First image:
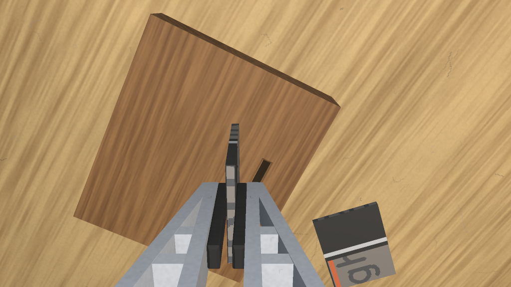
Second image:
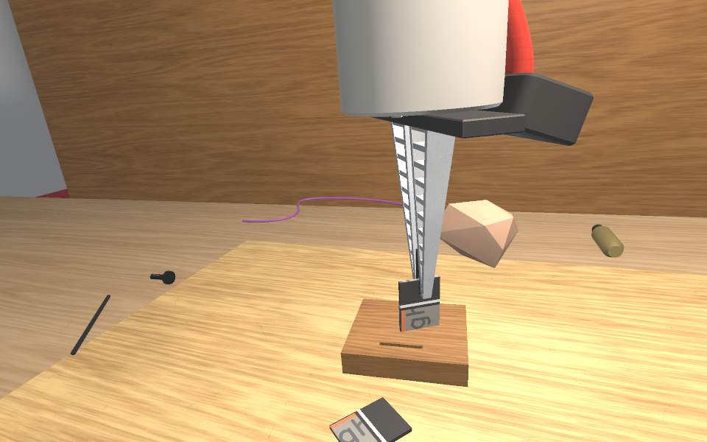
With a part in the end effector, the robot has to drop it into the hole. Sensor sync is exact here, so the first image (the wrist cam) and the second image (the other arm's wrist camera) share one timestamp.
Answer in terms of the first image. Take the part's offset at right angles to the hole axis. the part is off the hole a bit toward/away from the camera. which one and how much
toward, 13.0 mm
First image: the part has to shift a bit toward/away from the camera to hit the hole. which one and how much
away, 13.0 mm
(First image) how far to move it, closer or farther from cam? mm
farther, 13.0 mm
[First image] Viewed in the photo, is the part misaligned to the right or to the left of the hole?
Left
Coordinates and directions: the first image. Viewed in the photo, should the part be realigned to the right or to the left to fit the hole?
Right
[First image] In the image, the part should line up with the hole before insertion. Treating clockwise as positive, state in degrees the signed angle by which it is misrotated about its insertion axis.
-25.9°
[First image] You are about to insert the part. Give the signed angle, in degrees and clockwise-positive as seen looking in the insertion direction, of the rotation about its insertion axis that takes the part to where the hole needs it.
+25.9°
